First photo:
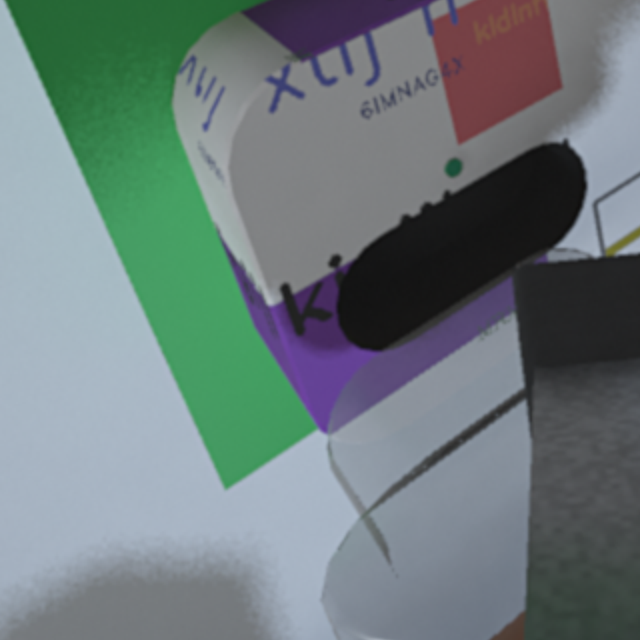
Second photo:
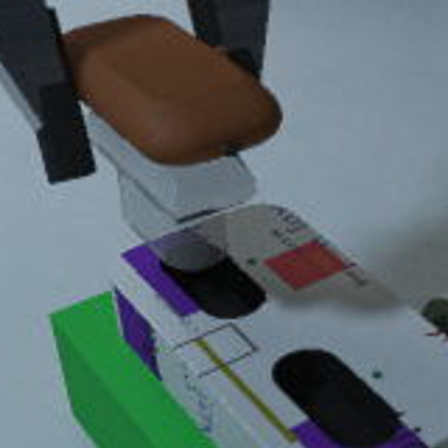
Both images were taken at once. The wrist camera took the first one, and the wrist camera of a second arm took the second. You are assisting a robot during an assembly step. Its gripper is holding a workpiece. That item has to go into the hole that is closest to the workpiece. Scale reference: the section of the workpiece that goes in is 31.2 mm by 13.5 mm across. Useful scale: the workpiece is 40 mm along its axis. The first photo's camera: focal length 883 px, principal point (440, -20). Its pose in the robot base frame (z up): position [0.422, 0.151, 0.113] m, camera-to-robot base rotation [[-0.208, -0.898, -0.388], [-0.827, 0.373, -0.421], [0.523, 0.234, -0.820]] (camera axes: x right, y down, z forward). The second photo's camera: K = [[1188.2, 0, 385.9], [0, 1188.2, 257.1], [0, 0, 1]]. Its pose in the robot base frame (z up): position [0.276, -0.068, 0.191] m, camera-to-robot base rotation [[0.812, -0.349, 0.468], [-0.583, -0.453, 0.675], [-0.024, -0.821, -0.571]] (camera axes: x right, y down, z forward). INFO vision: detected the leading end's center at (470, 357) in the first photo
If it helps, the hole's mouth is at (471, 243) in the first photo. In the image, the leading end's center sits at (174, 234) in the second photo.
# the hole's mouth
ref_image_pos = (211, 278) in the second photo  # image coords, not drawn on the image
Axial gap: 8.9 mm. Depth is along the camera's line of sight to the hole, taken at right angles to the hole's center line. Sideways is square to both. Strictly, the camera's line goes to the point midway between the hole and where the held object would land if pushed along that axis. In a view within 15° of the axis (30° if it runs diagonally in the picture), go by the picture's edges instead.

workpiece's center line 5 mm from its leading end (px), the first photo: (501, 388)
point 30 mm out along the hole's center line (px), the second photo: (194, 154)
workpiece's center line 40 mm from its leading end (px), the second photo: (156, 55)
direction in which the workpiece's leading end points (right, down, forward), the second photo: [-0.01, 0.84, 0.55]
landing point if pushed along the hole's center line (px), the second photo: (179, 269)
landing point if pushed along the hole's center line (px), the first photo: (422, 306)
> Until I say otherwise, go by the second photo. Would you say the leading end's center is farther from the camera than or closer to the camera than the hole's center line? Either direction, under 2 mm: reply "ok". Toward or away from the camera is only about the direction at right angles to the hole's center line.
farther
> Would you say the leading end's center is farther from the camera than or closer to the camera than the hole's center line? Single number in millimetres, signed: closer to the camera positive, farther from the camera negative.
-5.0
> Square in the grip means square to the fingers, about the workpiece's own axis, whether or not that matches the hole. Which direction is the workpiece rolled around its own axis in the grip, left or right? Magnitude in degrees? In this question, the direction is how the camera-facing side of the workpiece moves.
right, 7.8°
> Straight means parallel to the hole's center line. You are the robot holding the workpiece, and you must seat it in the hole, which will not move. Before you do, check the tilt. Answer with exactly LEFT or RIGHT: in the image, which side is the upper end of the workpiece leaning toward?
RIGHT
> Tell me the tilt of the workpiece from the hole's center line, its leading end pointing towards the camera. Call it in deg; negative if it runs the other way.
1.2
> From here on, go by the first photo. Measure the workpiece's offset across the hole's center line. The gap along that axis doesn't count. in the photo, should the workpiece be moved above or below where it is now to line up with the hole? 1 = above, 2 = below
1
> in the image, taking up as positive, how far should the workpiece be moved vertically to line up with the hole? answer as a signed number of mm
+7.9 mm
